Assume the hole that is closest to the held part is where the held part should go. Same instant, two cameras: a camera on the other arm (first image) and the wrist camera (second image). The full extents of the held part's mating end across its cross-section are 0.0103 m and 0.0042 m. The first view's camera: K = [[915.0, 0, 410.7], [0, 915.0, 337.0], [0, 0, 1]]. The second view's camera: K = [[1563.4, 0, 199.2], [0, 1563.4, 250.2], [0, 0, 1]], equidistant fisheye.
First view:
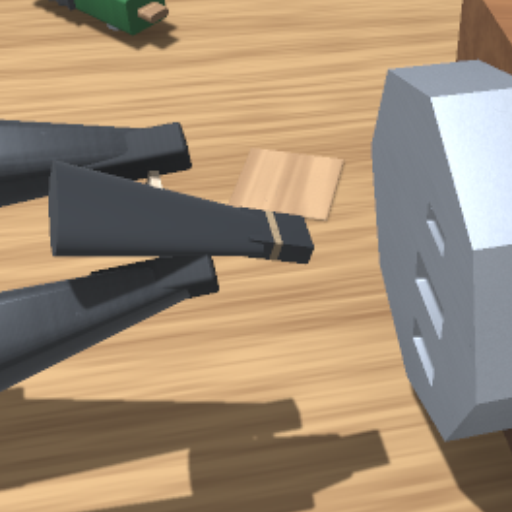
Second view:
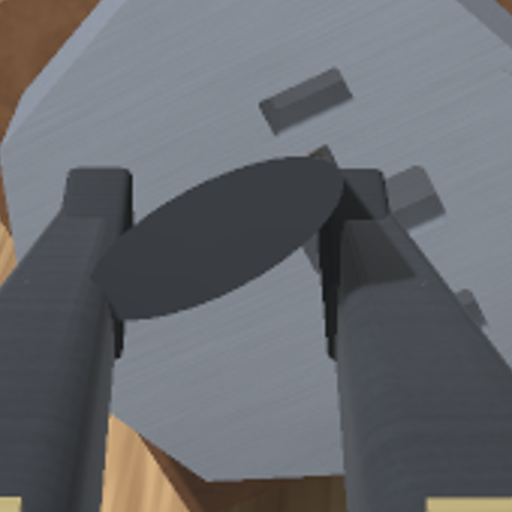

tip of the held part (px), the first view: (306, 239)
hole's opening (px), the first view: (435, 228)
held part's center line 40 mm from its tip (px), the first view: (94, 212)
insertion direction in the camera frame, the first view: [0.96, -0.17, 0.22]
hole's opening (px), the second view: (306, 102)
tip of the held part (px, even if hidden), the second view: (296, 180)
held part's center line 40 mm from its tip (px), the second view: (227, 228)
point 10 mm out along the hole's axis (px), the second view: (307, 132)
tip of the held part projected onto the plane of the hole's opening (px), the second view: (296, 94)
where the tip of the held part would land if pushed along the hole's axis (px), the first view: (435, 221)
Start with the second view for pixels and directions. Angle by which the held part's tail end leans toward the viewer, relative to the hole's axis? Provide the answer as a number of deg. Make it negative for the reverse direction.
+18
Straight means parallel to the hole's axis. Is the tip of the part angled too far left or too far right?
Too far right
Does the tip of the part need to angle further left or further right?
Further left
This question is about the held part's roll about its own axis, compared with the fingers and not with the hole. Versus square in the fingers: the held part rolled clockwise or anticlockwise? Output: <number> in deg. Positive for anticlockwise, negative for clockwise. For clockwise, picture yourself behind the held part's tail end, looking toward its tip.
+29
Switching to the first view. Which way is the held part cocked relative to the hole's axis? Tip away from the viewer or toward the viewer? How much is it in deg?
away, 14 deg
